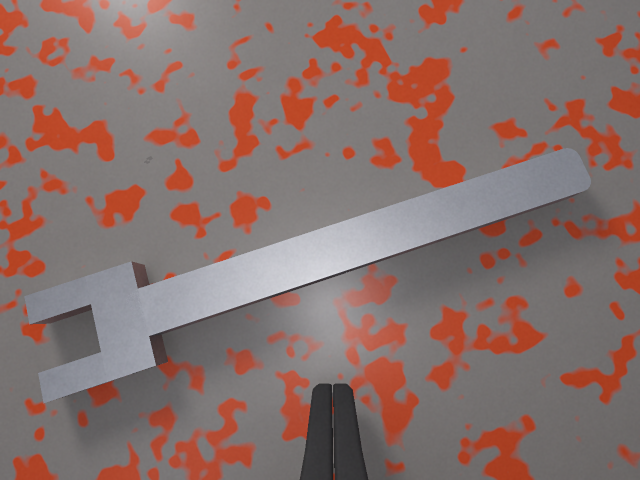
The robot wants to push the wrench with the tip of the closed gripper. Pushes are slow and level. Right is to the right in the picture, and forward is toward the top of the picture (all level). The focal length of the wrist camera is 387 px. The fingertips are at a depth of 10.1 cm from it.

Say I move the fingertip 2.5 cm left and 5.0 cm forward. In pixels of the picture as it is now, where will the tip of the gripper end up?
(245, 206)

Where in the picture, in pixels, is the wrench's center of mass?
(291, 265)

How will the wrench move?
It slides, and turns clockwise by about 20° (seen from above).

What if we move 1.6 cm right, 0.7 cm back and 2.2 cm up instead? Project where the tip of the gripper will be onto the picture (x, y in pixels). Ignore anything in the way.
(411, 447)

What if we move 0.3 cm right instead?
(345, 389)

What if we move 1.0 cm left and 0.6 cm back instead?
(292, 415)

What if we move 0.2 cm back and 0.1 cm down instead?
(332, 396)
